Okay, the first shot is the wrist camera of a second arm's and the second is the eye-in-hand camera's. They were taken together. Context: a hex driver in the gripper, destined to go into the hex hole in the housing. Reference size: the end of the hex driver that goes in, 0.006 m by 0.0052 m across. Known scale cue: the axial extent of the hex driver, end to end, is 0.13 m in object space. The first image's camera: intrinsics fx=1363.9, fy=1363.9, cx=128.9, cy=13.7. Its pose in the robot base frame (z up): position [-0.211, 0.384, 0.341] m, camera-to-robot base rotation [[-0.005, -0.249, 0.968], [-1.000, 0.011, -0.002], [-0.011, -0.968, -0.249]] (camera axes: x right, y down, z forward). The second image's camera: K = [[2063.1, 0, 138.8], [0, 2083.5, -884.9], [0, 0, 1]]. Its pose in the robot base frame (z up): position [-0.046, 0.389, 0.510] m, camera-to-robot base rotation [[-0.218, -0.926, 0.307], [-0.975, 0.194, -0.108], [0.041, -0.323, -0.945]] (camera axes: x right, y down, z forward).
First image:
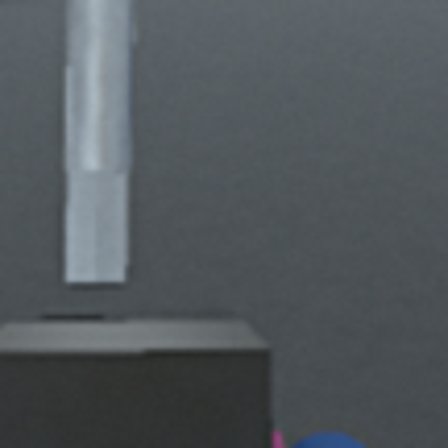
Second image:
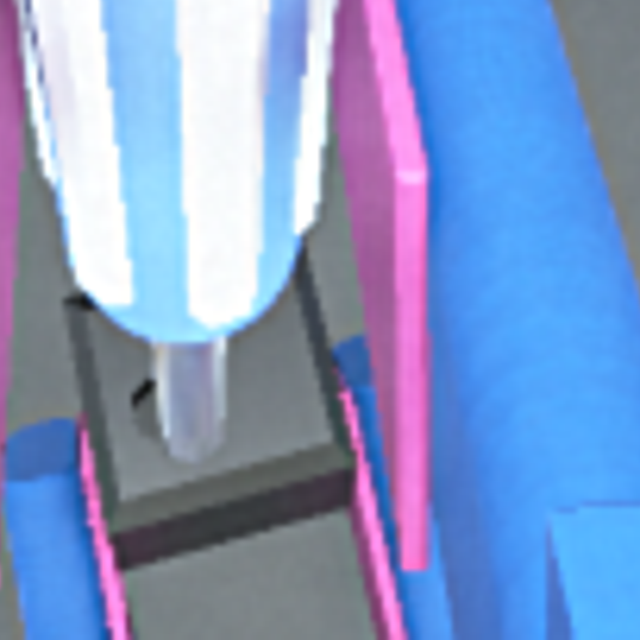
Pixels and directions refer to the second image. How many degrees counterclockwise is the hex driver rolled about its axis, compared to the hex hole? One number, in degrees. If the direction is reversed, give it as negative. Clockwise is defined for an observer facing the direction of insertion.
0

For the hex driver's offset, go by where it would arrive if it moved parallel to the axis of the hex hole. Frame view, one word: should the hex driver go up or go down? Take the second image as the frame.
up

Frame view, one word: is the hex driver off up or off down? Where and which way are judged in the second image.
down

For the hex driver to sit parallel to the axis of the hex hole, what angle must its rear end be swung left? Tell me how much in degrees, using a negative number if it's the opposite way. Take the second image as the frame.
1

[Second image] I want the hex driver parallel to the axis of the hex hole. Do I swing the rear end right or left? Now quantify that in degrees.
left, 1°

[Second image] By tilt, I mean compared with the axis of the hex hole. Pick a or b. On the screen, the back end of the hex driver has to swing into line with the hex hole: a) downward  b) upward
a

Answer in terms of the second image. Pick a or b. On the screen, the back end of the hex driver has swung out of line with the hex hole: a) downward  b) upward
b

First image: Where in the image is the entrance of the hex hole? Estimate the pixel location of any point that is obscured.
(71, 317)

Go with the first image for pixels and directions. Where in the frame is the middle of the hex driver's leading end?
(95, 285)

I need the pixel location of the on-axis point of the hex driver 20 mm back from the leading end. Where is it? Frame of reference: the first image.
(100, 63)

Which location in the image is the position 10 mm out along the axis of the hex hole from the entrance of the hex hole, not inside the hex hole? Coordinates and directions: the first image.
(71, 205)

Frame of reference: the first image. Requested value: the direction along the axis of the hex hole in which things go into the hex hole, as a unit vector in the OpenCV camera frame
[0.01, 0.99, -0.14]

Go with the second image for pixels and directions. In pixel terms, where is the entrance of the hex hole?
(163, 407)

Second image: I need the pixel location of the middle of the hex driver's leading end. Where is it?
(192, 429)

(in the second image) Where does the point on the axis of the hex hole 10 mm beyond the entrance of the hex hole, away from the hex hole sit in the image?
(159, 386)

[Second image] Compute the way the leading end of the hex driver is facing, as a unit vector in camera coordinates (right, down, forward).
[0.03, 0.70, 0.72]

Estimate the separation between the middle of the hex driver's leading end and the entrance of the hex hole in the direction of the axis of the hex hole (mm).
2.9 mm

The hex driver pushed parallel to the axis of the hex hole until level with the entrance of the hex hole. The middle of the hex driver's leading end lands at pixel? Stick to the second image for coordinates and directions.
(192, 435)

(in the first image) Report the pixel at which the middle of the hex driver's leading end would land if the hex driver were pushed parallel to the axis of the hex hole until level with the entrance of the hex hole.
(95, 319)
